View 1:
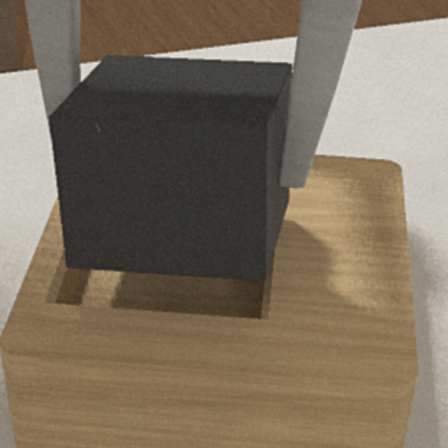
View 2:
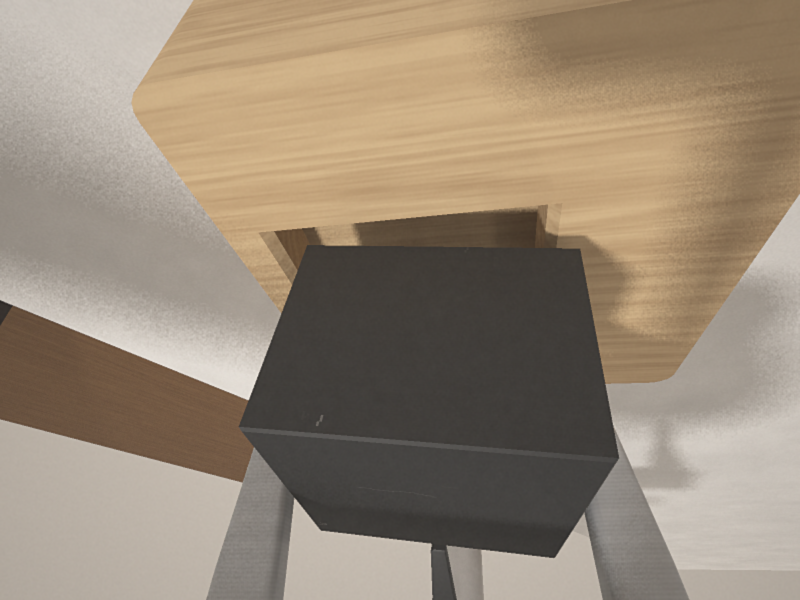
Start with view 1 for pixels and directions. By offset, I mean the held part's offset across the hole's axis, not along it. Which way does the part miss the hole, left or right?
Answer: right
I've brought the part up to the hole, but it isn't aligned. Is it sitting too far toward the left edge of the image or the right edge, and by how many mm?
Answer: The right edge, 4.1 mm
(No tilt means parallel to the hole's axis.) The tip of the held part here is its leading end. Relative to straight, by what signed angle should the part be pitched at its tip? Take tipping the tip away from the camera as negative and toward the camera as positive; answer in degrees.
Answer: -8°
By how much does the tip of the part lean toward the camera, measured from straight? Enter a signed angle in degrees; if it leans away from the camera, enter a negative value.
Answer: 8°
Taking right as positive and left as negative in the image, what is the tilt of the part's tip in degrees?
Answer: 2°
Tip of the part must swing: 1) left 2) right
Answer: 1
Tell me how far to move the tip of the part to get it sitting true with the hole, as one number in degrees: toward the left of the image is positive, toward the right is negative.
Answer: 2°
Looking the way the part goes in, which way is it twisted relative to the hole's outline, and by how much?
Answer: Clockwise, 5°
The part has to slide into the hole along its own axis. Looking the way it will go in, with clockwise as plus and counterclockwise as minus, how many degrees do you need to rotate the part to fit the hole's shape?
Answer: -5°
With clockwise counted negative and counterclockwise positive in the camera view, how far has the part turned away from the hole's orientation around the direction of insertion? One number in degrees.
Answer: -5°
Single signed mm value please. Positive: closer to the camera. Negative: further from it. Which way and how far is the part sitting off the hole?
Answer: 1.7
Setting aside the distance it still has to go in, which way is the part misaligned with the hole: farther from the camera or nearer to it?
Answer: Nearer
